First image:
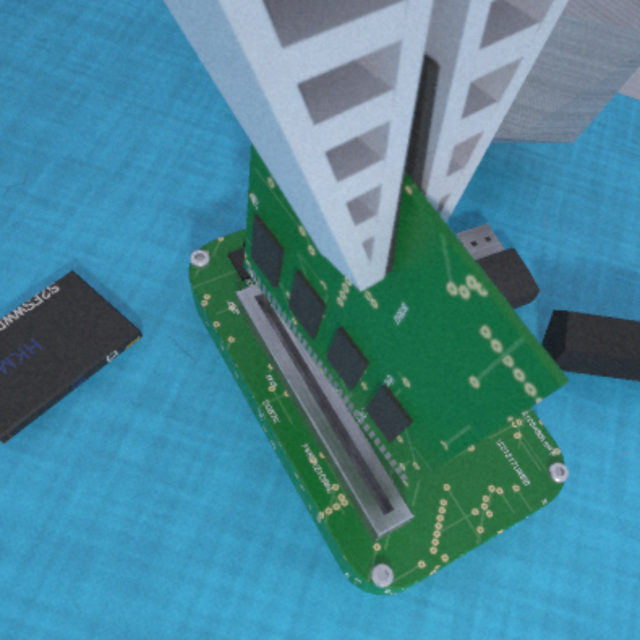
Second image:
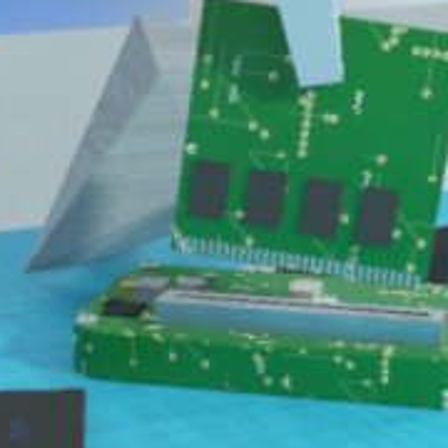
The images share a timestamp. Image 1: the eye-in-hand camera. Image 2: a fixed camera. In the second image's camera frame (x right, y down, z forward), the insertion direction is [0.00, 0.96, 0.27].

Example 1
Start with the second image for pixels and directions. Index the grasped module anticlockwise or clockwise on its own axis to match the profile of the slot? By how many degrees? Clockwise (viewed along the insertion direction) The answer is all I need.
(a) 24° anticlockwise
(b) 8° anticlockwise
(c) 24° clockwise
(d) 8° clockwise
d

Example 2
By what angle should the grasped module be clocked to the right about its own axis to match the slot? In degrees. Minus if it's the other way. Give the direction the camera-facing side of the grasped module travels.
-8

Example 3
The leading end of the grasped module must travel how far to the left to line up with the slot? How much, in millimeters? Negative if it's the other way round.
-0.8

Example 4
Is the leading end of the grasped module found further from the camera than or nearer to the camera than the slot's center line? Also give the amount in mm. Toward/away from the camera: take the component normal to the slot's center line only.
1.9 mm further

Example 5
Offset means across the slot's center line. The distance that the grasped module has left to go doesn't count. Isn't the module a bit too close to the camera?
No

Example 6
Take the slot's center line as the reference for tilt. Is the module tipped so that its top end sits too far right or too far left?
right

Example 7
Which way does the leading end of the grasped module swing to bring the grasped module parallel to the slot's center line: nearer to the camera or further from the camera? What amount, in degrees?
0°
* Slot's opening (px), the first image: (320, 397)
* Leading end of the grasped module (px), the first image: (326, 373)
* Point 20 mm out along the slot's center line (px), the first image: (327, 356)
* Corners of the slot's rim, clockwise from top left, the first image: (253, 296), (263, 292), (394, 509), (383, 515)
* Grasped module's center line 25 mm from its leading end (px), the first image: (348, 324)
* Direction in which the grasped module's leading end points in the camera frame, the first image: [-0.22, 0.25, 0.94]
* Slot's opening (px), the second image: (299, 304)
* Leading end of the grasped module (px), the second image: (297, 269)
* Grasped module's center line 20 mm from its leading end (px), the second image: (308, 192)
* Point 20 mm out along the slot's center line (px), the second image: (300, 227)
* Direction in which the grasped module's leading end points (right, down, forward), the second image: [-0.14, 0.95, 0.28]
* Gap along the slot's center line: 8.6 mm
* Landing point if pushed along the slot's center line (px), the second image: (296, 302)
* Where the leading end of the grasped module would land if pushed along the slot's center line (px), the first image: (323, 390)
